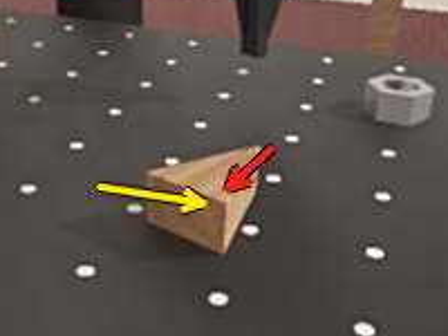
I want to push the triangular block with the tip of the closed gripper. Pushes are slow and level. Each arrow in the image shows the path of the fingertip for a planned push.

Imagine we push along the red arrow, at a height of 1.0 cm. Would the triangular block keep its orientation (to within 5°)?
No.
